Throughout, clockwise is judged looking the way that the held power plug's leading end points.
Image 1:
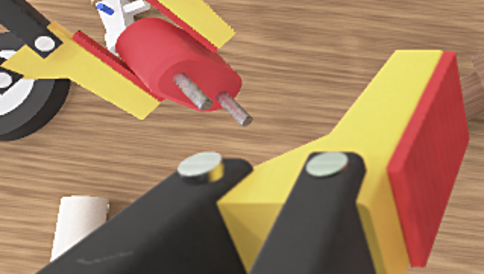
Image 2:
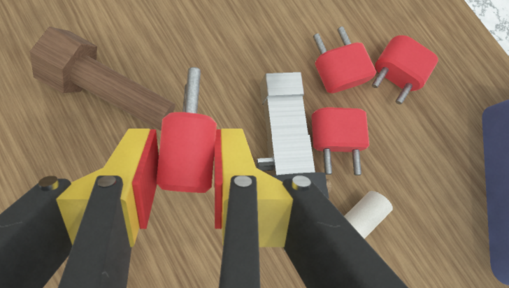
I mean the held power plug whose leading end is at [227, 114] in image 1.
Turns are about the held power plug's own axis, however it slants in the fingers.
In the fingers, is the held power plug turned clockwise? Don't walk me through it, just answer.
Yes
